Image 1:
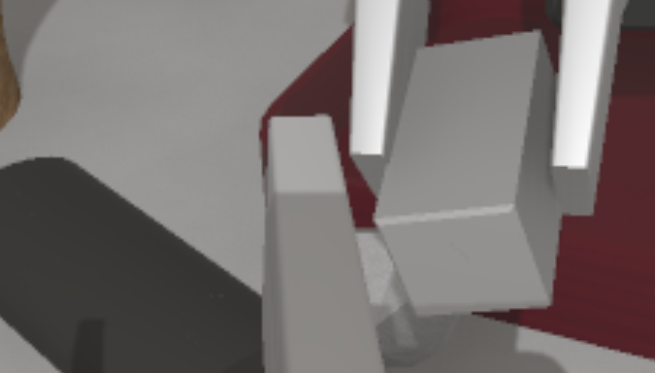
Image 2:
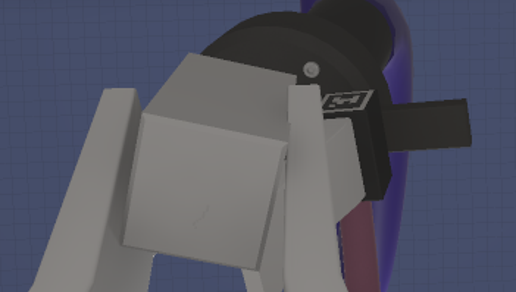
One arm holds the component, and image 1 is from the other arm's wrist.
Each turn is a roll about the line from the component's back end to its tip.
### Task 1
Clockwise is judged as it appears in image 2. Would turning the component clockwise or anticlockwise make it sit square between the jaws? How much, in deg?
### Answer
anticlockwise, 14°
